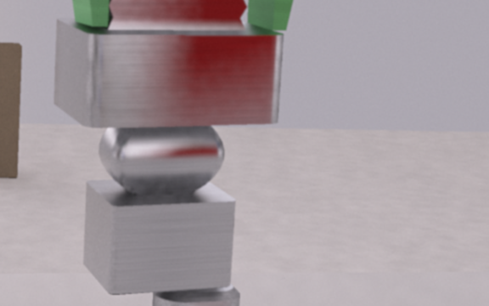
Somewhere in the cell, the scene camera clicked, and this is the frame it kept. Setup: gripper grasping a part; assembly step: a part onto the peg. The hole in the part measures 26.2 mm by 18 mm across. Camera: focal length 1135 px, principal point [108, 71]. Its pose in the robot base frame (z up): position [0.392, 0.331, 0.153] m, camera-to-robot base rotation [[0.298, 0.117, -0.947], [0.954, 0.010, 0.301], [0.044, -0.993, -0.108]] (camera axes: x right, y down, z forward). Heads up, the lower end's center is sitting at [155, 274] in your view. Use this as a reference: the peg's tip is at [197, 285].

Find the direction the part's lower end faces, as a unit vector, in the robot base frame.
[-0.05, 0.02, -1.00]
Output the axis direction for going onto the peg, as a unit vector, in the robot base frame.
[0.00, 0.00, -1.00]
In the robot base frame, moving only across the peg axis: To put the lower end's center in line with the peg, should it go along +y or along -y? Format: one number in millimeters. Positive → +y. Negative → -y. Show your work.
Move right ≈ 11.5 mm, along [0.37, 0.93, 0.00]
Move to the far side ≈ 0.2 mm, along [-0.93, 0.37, 0.00]
y: 11.5 × 0.93 + 0.2 × 0.37 = 10.8 mm
So: 10.8
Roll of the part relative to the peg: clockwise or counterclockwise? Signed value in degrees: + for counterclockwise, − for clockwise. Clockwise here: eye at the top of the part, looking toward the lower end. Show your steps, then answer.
Across its lower end, its midline runs from [94, 278] to [214, 271]
Matched to the peg, that would run from [94, 278] to [214, 271]
So it's rolled about 0°
So: 0
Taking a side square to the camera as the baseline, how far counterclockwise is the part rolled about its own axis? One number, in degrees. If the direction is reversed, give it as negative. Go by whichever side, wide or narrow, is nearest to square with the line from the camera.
21
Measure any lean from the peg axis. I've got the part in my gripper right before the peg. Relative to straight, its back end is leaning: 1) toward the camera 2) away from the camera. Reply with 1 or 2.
1
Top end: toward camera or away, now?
toward
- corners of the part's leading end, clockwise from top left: [81, 262], [196, 256], [232, 287], [109, 295]
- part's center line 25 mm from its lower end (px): [159, 185]
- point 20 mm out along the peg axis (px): [201, 213]
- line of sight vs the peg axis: 73 degrees
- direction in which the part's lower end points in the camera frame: [-0.04, 0.99, 0.16]
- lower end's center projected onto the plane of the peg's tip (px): [155, 283]
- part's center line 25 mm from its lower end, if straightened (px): [159, 184]
